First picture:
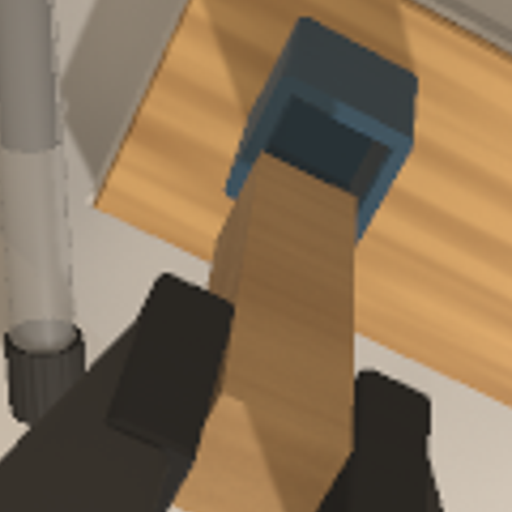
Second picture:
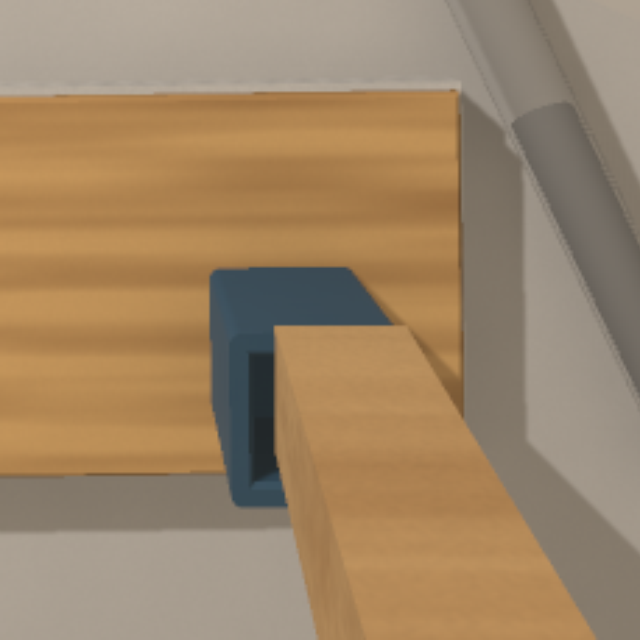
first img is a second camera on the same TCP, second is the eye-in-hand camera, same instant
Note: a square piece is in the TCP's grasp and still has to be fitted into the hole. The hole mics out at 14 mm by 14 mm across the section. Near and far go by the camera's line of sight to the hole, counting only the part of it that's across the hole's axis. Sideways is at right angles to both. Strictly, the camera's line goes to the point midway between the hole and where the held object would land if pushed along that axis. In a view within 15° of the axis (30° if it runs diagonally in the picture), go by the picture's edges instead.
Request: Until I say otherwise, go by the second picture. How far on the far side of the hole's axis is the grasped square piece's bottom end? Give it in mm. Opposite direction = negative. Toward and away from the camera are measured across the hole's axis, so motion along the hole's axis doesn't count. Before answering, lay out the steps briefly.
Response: The second picture: tip at x=340, y=388, hole at x=318, y=419
The first picture: tip at x=286, y=217, hole at x=318, y=168
Let g be the gap along the axis, d the offset away from the second picture's camera, and s the offset to the right in the second picture
s ≈ 3.6 mm
In the second picture it looks -1.9 mm out along the axis: 0.44 g + 0.9 d - 0.03 s = -1.9
In the first picture it looks 7.2 mm out along the axis: 0.4 g - 0.9 d + 0.15 s = 7.2
Solving: g = 5.8 mm, d = -4.8 mm
So: -4.8
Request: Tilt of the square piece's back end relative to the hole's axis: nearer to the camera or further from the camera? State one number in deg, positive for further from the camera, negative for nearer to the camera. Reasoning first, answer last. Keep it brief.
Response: If it were straight, the square piece would be seen about 25° from end-on
It's seen about 27° from end-on
Its back end leans 27 - 25 = 2° further from the camera, so its tip points nearer to the camera
So: 2
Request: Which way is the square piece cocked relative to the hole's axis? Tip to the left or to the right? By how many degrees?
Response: Right, 3°
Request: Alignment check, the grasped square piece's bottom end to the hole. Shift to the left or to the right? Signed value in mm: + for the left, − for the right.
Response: 3.6
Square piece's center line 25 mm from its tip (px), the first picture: x=276, y=301
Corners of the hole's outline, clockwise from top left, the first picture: x=293, y=99, x=389, y=148, x=341, y=233, x=247, y=186
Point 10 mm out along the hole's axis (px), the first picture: x=311, y=199
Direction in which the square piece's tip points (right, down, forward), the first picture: [-0.06, -0.51, 0.86]
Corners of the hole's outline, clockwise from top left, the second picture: x=253, y=357, x=381, y=355, x=382, y=482, x=255, y=484
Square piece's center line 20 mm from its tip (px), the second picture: x=383, y=500
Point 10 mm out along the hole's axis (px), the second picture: x=337, y=464
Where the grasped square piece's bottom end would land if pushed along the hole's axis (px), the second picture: x=328, y=367
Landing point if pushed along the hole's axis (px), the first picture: x=290, y=199
